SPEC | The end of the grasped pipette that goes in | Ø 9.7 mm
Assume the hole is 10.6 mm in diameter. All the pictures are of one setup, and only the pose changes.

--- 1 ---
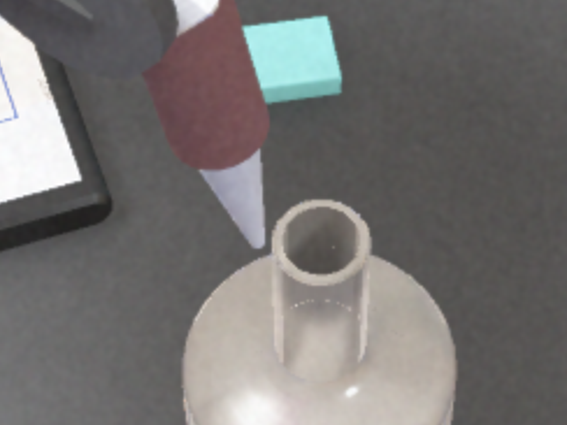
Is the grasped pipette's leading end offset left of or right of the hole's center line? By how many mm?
8.5 mm left

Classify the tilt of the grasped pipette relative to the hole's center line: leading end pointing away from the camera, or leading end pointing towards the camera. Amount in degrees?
1 degree away

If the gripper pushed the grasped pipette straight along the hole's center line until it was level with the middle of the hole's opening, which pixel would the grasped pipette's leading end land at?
(258, 272)

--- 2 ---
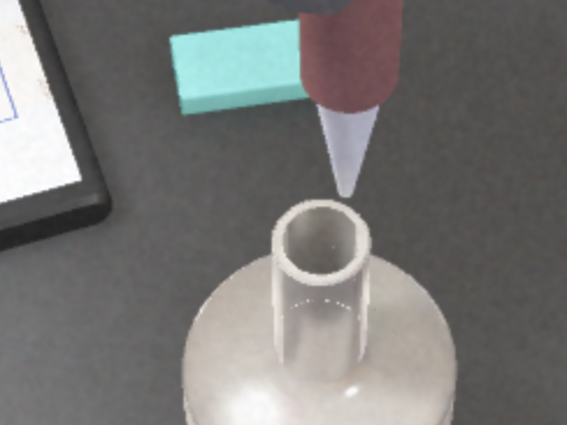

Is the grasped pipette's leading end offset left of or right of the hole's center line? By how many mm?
3.2 mm right

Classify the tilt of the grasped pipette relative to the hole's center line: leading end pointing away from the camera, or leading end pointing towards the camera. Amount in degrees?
0 degrees

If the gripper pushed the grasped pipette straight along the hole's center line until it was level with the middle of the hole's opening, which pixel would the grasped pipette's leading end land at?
(345, 196)
